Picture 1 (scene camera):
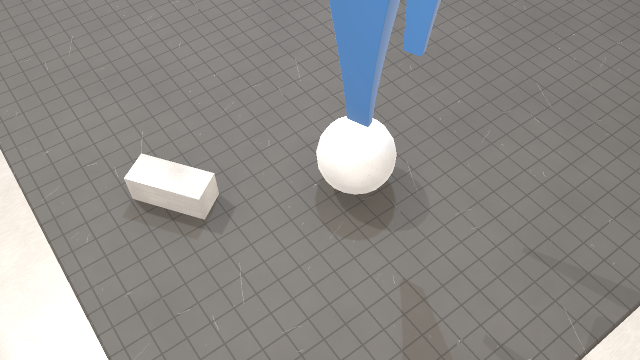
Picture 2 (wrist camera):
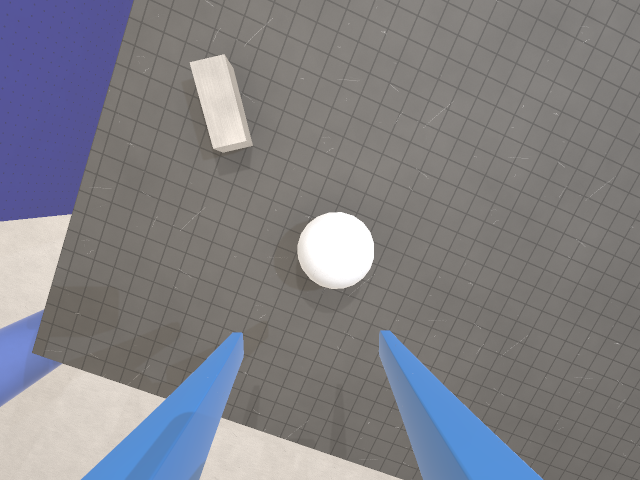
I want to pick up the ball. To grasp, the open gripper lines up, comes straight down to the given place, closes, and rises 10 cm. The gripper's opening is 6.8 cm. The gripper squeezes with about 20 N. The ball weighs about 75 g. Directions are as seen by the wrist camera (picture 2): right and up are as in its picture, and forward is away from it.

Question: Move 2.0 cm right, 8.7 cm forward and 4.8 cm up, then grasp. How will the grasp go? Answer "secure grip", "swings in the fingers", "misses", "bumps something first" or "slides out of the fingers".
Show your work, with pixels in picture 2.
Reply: Open fingertips: (296, 244) and (382, 243)
Their height above the table: 3.9 cm
Way in: clear.
The fingers overlap it by 2.3 cm from their tips.
Width at the pads: 5.8 cm
Once gripped, the pads press on it about 10° from head-on.
Weight: about 75 g
Center of mass: (335, 250), 0.6 cm horizontally from the middle of where it's gripped
The pads can hold that.
Answer: secure grip
